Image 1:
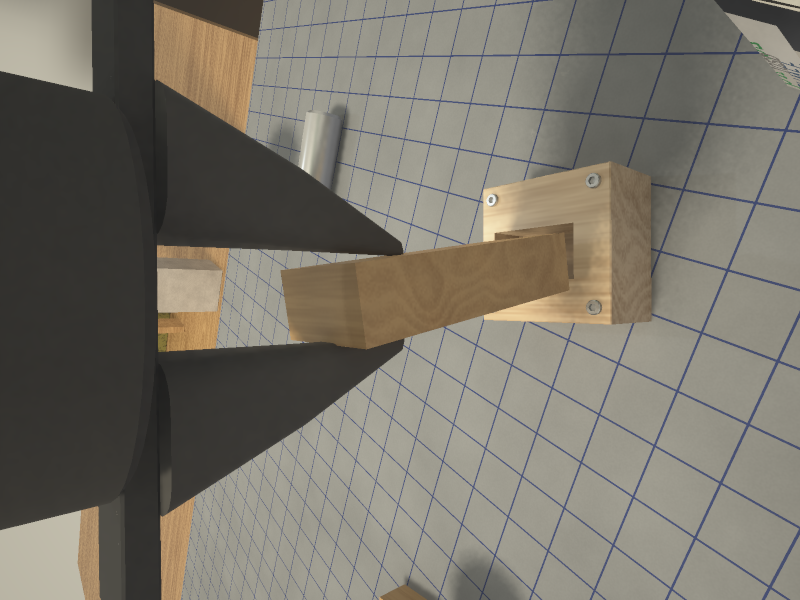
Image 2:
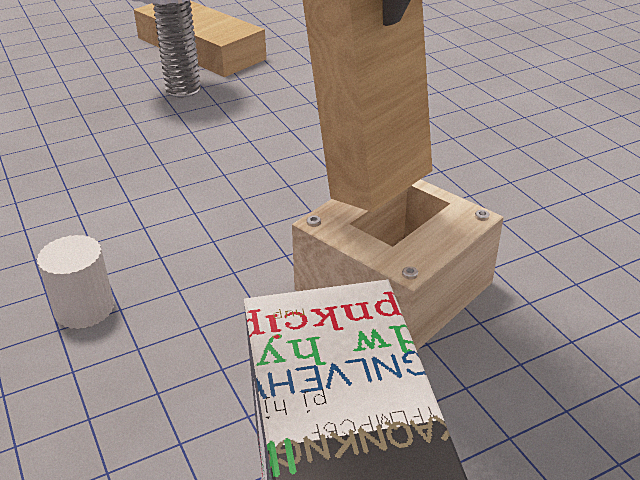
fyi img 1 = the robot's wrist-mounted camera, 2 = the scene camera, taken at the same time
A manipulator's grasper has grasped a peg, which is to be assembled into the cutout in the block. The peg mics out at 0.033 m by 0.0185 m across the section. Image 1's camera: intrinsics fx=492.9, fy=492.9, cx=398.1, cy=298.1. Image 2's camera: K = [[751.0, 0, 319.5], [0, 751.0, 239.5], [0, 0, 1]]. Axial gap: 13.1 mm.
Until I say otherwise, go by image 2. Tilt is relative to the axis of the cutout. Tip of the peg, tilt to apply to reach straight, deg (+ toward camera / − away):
-6°
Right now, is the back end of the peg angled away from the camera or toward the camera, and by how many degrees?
Away from the camera, 6 degrees
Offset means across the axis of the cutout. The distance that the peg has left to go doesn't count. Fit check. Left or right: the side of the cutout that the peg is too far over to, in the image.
Left
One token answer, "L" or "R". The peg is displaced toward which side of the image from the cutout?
L
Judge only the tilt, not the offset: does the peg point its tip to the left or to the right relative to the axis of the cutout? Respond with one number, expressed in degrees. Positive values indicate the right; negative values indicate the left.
8
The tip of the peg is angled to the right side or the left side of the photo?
It is angled to the right side.
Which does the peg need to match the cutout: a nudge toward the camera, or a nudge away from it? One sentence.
It needs a nudge away from the camera.
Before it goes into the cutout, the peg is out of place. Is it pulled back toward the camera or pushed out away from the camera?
Pulled back
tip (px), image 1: (523, 264)
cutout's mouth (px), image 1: (531, 254)
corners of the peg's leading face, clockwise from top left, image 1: (482, 241), (564, 232), (569, 290), (488, 291)
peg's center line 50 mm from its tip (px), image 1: (418, 285)
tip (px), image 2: (382, 184)
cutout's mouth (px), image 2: (400, 213)
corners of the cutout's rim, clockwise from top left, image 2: (348, 224), (407, 183), (450, 203), (392, 246)
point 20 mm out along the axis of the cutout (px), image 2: (403, 165)
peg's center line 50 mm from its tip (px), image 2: (368, 41)
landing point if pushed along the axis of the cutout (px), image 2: (380, 215)
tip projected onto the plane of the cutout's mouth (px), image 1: (544, 266)
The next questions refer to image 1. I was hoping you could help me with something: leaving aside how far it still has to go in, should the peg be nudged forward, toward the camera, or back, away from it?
back
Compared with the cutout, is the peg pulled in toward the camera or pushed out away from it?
Pulled in
